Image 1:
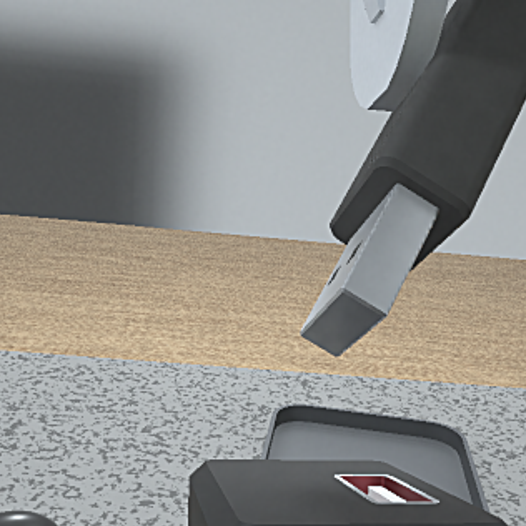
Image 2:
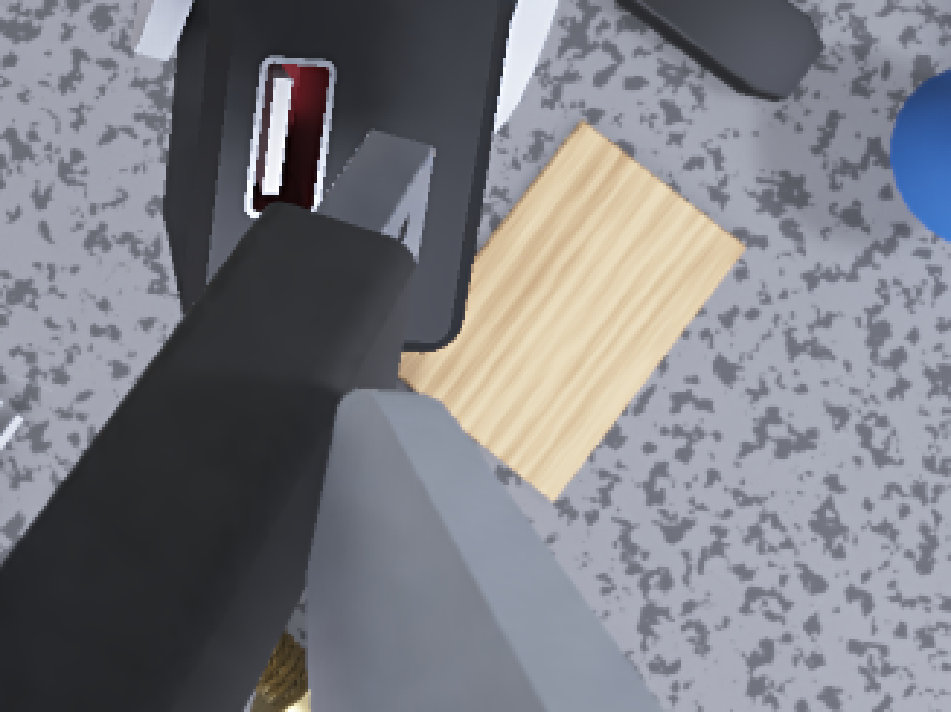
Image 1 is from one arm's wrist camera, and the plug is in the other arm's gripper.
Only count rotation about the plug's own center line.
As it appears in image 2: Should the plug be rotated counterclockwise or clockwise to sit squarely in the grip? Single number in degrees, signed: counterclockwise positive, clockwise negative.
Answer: -5.3

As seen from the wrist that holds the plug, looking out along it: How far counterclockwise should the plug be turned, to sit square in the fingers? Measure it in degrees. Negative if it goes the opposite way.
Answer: -5.3

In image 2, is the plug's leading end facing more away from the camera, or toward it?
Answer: Away

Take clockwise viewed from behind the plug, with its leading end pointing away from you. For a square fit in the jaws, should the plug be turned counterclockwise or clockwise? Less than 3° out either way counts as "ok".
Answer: Clockwise

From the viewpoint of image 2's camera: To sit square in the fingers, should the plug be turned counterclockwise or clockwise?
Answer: Clockwise
